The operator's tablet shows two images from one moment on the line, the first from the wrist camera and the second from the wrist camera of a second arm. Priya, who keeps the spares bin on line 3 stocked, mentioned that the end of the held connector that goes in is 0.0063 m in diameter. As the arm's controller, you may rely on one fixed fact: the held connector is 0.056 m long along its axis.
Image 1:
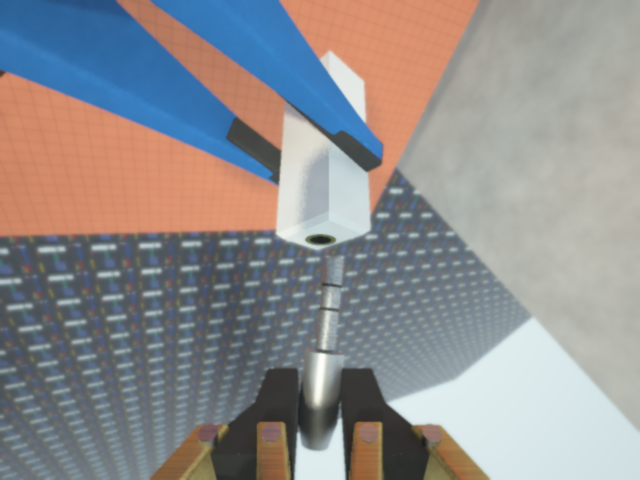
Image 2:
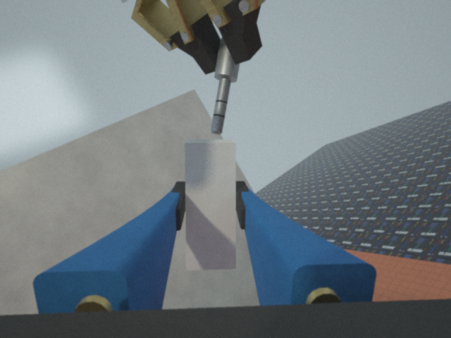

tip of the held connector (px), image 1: [334, 257]
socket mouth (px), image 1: [320, 240]
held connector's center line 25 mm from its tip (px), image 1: [326, 335]
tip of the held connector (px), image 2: [215, 133]
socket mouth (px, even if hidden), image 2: [215, 140]
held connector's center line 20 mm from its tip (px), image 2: [222, 97]
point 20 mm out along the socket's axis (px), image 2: [214, 100]
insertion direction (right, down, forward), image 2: [0.00, 1.00, 0.05]
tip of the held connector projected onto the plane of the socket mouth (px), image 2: [216, 141]
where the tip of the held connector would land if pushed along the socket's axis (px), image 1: [334, 246]
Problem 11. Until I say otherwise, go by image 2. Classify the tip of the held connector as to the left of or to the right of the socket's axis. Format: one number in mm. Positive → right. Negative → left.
0.5
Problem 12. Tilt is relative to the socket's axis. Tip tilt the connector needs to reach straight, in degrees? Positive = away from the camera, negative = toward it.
+2°
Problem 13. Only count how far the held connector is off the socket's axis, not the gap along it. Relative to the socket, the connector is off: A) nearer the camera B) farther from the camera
B
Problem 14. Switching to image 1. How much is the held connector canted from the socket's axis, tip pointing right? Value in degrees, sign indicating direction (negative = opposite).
6
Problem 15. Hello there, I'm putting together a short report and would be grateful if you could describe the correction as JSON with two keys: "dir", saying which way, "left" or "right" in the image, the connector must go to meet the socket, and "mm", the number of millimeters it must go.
{"dir": "left", "mm": 4.6}
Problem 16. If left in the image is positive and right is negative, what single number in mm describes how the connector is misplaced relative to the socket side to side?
-4.6 mm
